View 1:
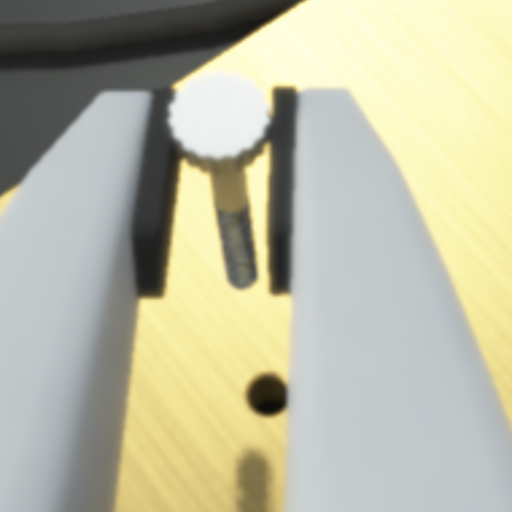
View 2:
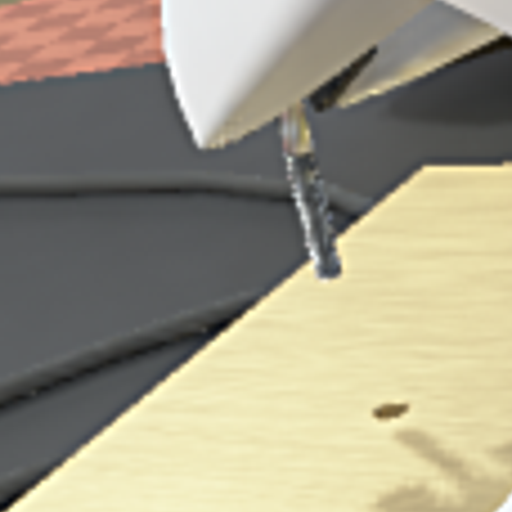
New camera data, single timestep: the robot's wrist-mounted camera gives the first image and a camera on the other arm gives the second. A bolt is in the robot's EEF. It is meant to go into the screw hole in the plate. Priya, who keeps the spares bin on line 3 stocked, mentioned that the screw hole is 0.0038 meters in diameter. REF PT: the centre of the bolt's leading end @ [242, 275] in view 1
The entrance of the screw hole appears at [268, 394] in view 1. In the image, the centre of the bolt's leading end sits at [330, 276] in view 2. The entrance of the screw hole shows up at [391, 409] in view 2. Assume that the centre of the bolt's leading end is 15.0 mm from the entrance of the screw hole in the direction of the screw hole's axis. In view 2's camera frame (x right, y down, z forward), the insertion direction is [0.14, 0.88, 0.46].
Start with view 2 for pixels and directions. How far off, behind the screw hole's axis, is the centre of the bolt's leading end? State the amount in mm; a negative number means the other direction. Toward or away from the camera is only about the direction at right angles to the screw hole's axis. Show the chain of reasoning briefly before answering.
View 2: bottom at [330, 276], screw hole at [391, 409]
View 1: bottom at [242, 275], screw hole at [268, 394]
Let g be the gap along the axis, d the offset away from view 2's camera, and s the offset to the right in view 2
s ≈ -2.9 mm
In view 2 it looks 15.2 mm out along the axis: 0.91 g + 0.42 d = 15.2
In view 1 it looks 10.0 mm out along the axis: 0.37 g + 0.83 d - 0.41 s = 10.0
Solving: g = 14.9 mm, d = 4.0 mm
Answer: +4.0
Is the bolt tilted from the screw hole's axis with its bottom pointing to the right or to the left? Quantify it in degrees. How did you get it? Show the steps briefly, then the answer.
Bottom at [330, 276]
10 mm back along its center line: [308, 188]
If it were straight, that would be at [308, 188]
The difference has a component of 0.2 px to the left
At about 9.81 px/mm, that's 0.2 / 9.81 = 0.0 mm
Its back end leans asin(0.0 / 10) = 0° that way
Answer: 0°
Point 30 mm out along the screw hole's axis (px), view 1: [249, 244]
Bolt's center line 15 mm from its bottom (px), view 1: [230, 190]
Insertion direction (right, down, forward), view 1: [0.03, 0.54, 0.84]
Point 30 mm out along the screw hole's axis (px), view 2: [328, 147]
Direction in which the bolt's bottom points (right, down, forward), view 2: [0.14, 0.88, 0.46]
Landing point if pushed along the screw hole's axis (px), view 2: [360, 401]
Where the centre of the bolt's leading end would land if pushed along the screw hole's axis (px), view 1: [252, 346]
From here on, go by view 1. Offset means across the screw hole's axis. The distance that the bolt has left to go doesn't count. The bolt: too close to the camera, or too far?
Too far
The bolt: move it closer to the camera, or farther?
Closer
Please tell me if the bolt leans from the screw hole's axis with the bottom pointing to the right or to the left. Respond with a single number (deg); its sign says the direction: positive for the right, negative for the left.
0
